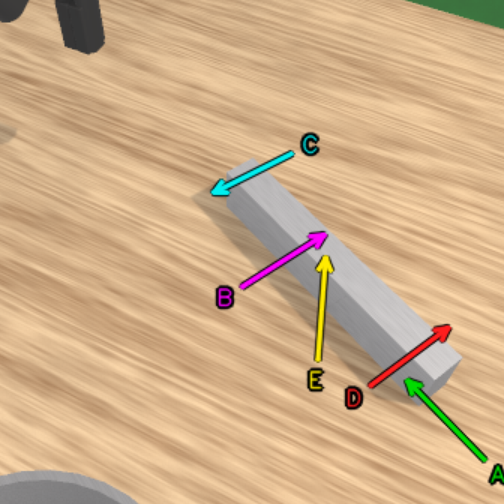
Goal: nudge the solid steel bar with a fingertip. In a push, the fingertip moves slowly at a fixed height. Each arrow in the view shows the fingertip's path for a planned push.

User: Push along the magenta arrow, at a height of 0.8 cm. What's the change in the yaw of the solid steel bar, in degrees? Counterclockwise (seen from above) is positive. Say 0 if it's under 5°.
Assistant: -26
